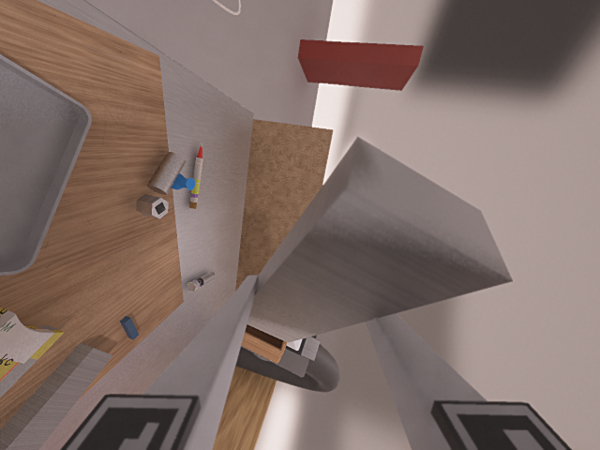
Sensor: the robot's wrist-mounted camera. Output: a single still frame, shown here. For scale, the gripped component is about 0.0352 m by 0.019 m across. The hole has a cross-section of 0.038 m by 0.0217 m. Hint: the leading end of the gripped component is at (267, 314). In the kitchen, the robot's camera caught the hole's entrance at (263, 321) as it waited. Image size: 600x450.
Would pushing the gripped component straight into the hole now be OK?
No. Tilt the gripped component's back end 14.7° to the left and 5.6° toward the top of the picture, pivoting on its tip. Roll it 5.0° clockwise, as seen from its back end. Move the gripped component 2.6 mm to the left and 5.0 mm toward the top of the picture. Then slide it straight in.

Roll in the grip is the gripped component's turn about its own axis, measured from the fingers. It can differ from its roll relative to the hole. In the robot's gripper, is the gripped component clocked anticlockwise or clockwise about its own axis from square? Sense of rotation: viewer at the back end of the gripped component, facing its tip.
clockwise
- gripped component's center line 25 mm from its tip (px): (281, 305)
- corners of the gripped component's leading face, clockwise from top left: (248, 288), (297, 311), (288, 342), (234, 318)
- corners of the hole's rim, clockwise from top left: (248, 298), (292, 318), (280, 348), (233, 325)
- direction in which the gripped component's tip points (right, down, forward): [-0.38, 0.55, 0.74]
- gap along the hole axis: 32.9 mm
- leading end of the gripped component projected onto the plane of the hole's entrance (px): (266, 329)
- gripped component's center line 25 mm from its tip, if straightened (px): (269, 299)
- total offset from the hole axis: 5.7 mm
